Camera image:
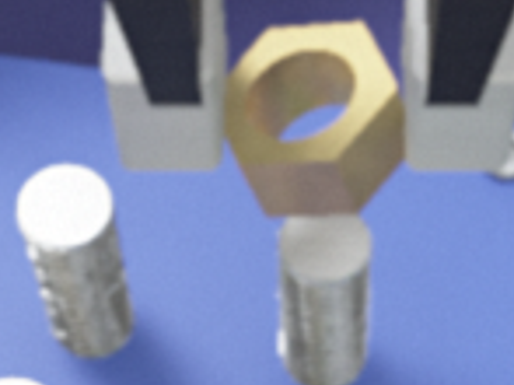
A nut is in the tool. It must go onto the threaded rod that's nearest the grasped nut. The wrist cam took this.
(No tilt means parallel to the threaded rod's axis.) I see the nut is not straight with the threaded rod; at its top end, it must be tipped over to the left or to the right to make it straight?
It must be tipped to the right.
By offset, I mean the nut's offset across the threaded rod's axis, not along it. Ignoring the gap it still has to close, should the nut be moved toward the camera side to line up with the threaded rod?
Yes
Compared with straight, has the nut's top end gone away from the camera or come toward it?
Away
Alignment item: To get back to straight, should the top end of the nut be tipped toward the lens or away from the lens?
The top end should be tipped 8° toward the lens.
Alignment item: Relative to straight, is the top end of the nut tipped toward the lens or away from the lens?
The top end is tipped 8° away from the lens.
